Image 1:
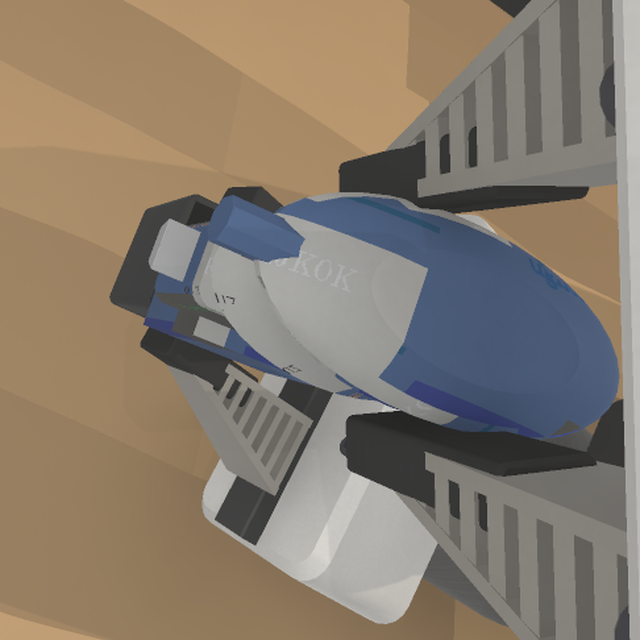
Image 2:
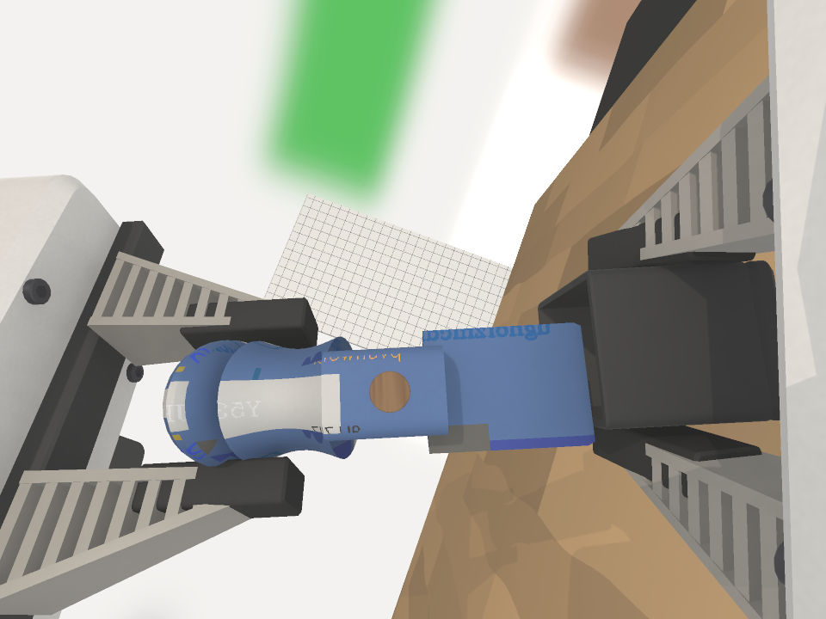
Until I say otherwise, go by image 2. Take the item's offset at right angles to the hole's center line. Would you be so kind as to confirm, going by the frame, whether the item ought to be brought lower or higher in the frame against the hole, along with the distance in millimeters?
Higher, 6.0 mm

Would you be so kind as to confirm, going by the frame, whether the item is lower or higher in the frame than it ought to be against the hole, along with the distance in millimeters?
Lower, 6.0 mm

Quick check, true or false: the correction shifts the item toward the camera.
True

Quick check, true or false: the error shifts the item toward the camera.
False

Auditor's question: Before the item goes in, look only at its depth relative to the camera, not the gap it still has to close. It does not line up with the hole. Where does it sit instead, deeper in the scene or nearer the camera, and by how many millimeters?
Deeper in the scene, 2.4 mm
